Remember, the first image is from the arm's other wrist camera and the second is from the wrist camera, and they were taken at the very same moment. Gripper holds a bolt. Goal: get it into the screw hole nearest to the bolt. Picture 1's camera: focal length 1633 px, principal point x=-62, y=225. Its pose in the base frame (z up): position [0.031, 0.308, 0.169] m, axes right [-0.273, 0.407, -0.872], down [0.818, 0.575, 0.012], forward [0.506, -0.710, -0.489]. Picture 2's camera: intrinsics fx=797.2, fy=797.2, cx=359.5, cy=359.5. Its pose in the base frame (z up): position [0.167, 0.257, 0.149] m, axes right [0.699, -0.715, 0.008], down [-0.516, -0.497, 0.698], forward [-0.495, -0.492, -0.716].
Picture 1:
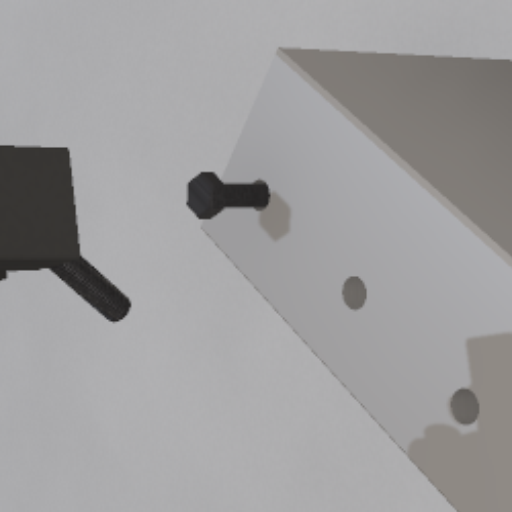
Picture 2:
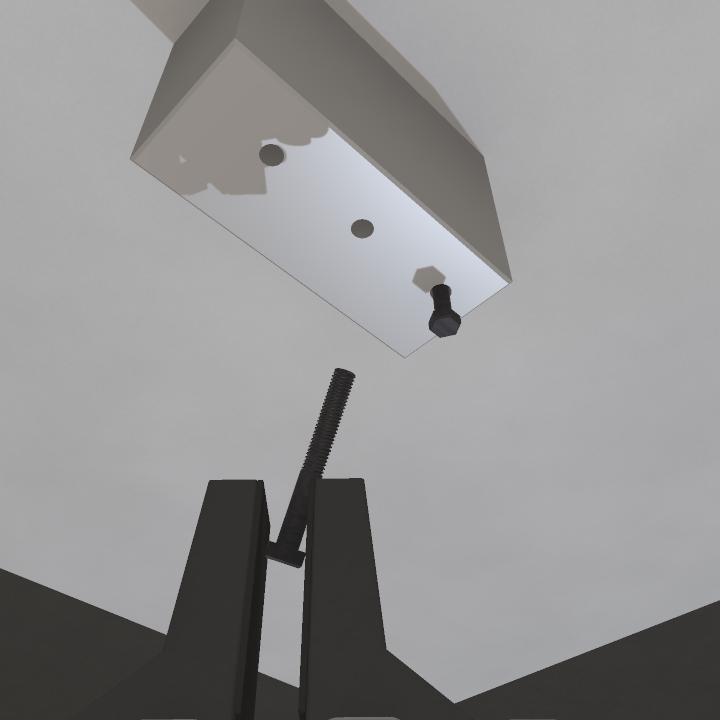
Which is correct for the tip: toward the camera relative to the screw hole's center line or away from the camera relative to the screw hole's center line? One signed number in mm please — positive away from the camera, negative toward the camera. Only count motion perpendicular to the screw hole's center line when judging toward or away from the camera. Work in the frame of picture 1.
-2.6

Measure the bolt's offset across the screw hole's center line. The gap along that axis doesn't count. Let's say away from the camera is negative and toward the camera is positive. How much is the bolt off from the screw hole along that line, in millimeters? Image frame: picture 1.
+2.6 mm

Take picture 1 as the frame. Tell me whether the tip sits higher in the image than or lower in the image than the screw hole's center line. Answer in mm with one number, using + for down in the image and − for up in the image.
+0.6

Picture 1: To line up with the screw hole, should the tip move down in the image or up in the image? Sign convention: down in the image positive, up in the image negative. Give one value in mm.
-0.6

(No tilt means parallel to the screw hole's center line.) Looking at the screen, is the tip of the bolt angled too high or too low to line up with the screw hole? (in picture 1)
Too low

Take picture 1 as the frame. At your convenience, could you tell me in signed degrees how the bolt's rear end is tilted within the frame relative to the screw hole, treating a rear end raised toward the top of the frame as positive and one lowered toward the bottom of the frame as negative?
+30.3°

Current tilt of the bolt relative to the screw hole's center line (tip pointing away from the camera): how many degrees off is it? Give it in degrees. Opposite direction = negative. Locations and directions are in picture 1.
+17.8

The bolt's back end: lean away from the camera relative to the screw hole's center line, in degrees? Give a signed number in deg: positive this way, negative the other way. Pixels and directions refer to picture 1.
-17.8
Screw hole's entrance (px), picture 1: x=354, y=293
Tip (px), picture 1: x=118, y=309
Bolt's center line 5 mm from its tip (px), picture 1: x=90, y=284
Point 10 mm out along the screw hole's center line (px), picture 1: x=283, y=296
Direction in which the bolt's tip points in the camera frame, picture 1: [0.61, 0.51, 0.60]
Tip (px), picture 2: x=345, y=372
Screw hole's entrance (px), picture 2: x=362, y=228
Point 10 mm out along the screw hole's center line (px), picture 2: x=363, y=267
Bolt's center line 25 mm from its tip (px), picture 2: x=282, y=561
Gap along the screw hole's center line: 33.3 mm
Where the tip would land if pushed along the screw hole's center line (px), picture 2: x=346, y=224
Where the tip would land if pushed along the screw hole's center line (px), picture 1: x=372, y=298
